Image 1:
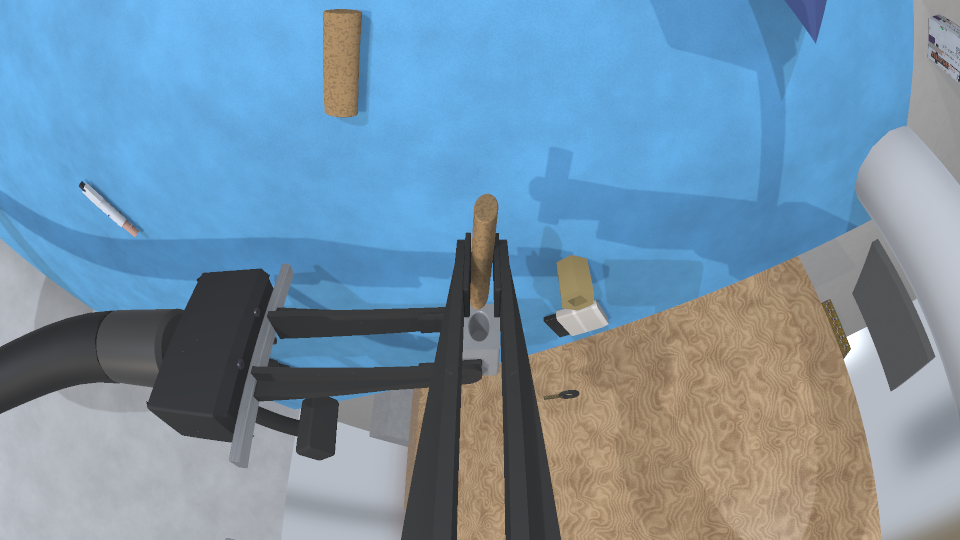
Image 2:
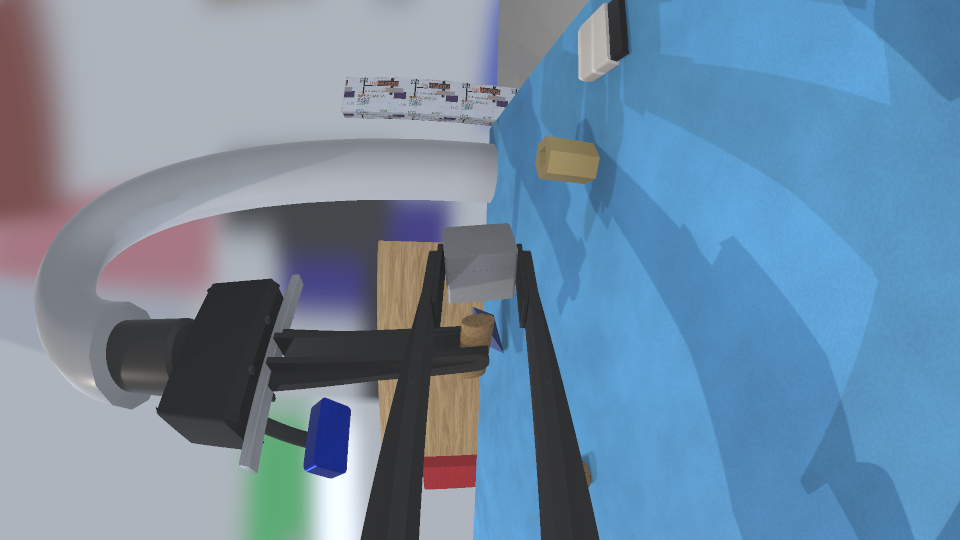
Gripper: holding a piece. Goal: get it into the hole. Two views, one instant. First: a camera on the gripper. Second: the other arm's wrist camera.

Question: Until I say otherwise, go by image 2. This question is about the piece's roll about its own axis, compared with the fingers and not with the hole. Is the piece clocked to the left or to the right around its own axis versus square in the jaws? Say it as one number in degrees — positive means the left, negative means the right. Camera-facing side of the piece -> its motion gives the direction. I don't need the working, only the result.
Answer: -7
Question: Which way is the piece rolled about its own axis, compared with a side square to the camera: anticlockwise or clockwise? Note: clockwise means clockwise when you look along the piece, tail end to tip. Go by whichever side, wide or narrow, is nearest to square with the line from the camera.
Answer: Clockwise
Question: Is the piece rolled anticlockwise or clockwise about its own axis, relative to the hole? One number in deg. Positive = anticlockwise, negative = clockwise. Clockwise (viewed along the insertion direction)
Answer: -6
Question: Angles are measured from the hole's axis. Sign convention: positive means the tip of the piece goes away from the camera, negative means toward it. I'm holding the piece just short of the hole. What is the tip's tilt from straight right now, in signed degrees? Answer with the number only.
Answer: -3
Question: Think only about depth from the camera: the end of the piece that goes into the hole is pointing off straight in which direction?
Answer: Toward the camera
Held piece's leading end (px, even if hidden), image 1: [479, 295]
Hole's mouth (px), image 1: [479, 325]
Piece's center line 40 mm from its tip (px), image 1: [484, 225]
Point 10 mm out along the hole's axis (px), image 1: [479, 312]
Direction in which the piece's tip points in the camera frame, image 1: [-0.05, 0.66, 0.75]
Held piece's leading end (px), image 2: [478, 320]
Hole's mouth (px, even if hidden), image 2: [479, 284]
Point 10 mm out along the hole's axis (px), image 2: [479, 301]
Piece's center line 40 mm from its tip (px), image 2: [472, 364]
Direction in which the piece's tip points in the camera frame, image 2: [0.08, -0.72, -0.69]
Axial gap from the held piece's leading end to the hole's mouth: 23 mm
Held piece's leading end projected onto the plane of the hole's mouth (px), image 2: [477, 285]
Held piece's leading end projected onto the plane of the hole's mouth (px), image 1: [479, 326]
